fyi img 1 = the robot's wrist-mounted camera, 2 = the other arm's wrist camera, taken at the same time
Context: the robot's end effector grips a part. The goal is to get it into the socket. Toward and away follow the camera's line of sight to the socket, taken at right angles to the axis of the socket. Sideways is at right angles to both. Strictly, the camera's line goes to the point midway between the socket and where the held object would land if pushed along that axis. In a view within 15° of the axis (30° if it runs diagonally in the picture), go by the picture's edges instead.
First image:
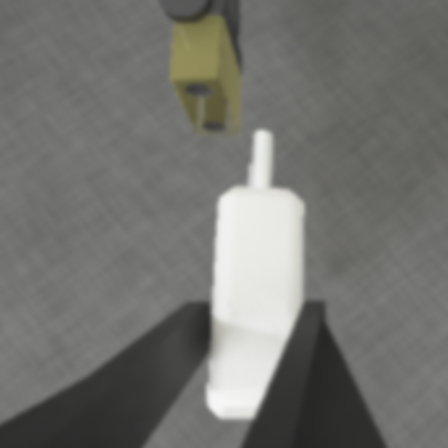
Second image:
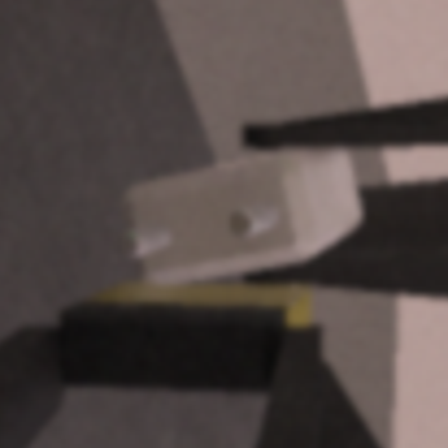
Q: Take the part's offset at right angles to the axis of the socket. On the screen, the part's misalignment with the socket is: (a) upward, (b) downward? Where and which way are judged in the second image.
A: (a) upward

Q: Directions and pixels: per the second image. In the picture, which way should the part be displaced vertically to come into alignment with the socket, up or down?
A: Down
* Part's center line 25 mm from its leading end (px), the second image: [229, 218]
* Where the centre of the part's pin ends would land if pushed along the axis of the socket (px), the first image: [261, 122]

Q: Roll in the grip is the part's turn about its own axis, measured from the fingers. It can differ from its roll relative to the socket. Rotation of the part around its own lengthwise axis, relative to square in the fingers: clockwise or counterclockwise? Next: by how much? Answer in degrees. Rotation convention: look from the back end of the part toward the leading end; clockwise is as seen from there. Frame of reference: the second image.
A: 12° clockwise
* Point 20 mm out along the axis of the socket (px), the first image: [202, 188]
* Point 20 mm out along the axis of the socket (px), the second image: [250, 297]
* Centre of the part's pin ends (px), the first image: [260, 150]

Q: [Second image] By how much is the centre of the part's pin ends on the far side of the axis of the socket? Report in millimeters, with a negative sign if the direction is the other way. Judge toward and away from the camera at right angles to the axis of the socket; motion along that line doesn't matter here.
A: 1
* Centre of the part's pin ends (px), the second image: [184, 235]
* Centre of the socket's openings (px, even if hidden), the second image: [215, 319]
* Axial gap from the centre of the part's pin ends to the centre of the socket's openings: 7 mm
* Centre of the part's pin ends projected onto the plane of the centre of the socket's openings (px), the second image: [169, 240]
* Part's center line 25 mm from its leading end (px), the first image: [256, 248]
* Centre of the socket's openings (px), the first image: [207, 109]

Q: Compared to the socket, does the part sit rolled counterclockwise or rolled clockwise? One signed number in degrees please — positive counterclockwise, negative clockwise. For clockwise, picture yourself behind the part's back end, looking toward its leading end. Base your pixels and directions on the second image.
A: -12

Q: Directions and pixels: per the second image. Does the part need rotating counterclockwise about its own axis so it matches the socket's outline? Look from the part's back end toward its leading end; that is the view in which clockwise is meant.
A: Yes
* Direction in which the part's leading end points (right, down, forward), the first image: [-0.02, -0.94, 0.33]
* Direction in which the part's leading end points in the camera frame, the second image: [-0.17, 0.10, -0.98]

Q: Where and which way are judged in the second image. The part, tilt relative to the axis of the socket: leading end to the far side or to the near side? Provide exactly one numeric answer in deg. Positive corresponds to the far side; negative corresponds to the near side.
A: 0

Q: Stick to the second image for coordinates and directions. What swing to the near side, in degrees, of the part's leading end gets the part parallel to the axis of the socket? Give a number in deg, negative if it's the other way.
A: 0

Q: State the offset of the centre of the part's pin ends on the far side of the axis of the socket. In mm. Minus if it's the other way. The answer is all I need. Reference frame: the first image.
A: 5

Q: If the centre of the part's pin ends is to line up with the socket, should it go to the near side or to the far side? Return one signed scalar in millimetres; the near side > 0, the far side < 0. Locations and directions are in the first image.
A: 5
